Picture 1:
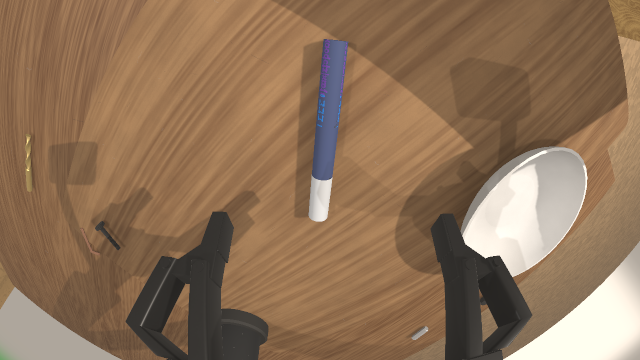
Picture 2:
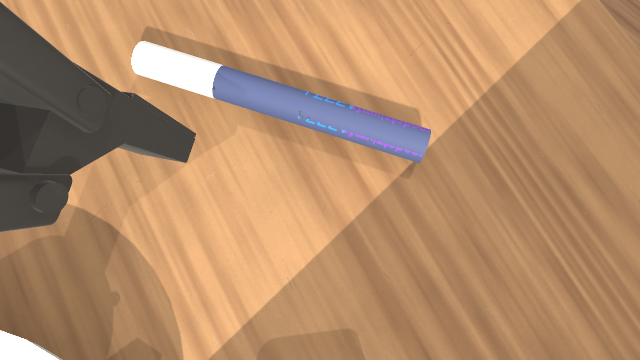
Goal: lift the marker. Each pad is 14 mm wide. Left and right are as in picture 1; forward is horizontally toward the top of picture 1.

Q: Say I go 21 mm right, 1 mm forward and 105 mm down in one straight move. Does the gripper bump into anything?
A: Yes
